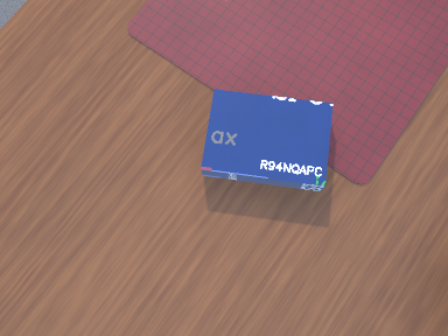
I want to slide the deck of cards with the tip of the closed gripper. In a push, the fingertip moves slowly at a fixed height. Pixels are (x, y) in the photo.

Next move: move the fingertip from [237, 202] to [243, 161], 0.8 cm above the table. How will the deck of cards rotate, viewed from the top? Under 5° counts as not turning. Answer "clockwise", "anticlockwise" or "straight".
clockwise
